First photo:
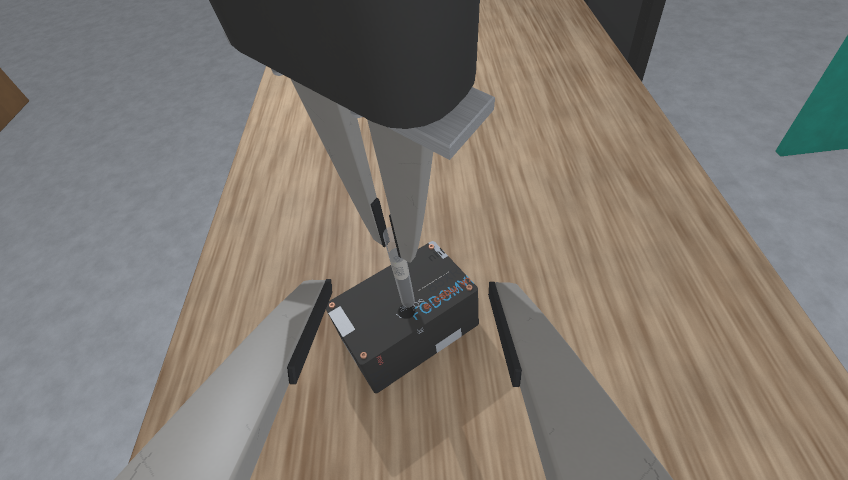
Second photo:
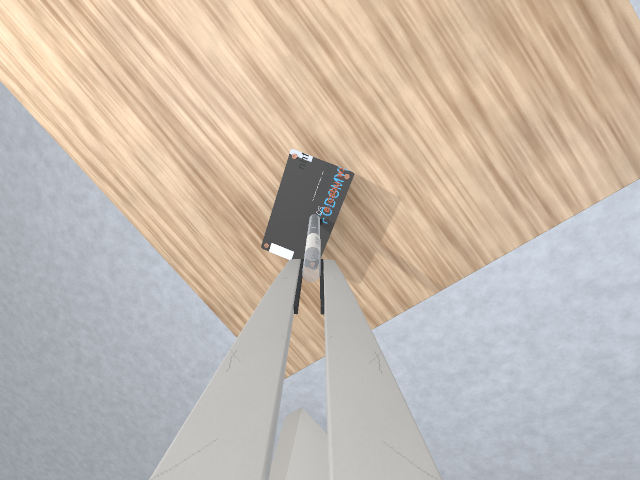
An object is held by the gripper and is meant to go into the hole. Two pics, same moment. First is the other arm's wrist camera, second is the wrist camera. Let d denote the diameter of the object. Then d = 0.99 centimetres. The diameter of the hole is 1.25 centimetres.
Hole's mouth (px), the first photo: x=406, y=310
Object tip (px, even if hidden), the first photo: x=408, y=301
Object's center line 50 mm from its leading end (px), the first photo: x=401, y=272
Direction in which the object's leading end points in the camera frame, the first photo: [0.06, 0.49, 0.87]
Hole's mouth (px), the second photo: x=316, y=221
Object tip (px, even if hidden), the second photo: x=314, y=218
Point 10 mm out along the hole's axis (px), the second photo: x=314, y=223
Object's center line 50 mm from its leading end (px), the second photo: x=313, y=239
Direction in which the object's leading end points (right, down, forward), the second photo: [0.00, -0.38, 0.92]
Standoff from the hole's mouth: 8.3 mm
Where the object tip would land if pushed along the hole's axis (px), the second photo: x=316, y=217
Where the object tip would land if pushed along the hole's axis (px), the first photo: x=409, y=307

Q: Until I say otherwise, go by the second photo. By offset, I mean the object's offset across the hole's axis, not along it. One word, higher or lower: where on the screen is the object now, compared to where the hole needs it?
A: higher

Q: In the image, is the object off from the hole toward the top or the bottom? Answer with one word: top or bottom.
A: top

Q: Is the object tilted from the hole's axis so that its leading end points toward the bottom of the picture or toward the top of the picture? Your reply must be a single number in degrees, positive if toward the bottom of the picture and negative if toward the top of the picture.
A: -7.0

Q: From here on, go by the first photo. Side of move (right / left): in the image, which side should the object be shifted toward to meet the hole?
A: Left

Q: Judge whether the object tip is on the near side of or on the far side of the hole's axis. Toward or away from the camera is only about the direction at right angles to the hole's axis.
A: Far side
